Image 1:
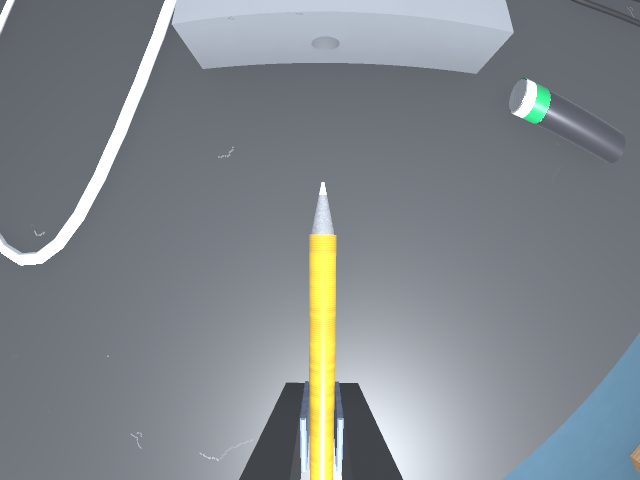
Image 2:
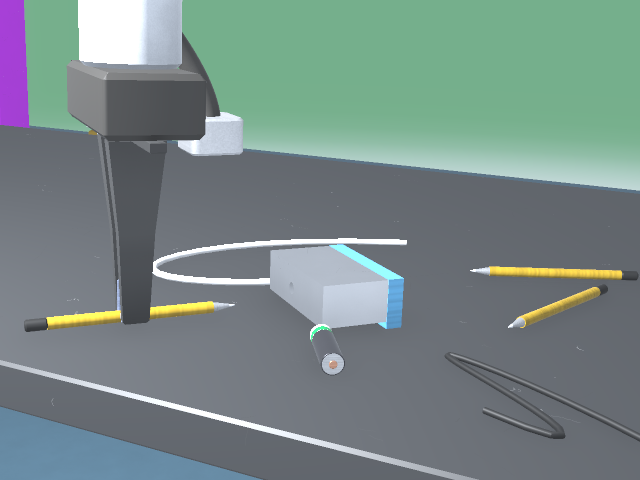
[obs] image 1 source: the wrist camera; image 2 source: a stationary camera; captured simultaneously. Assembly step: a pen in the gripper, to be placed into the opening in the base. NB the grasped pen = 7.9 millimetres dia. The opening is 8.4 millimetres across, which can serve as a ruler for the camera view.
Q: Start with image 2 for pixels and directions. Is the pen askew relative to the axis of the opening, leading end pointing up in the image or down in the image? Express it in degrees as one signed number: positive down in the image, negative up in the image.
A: 0.0
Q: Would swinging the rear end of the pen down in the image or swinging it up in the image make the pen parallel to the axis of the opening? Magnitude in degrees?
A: 0.0°
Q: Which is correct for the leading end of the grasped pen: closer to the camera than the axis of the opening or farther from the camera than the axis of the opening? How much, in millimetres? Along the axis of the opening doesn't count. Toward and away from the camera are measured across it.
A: farther, 3 mm
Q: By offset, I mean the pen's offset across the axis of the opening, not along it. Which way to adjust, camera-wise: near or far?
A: Near.
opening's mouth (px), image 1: [325, 43]
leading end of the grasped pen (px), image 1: [322, 182]
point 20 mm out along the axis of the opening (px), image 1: [325, 102]
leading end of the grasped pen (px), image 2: [234, 304]
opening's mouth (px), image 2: [291, 288]
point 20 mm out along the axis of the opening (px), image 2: [264, 290]
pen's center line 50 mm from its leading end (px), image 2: [162, 312]
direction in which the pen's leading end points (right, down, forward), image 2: [0.91, -0.07, 0.40]
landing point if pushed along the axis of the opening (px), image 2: [290, 299]
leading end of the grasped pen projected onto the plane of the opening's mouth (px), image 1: [323, 56]
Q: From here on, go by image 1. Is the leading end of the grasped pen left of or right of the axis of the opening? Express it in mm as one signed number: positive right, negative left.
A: -1
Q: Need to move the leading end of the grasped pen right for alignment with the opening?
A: yes
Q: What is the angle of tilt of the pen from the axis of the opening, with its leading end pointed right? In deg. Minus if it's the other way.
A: 0.0
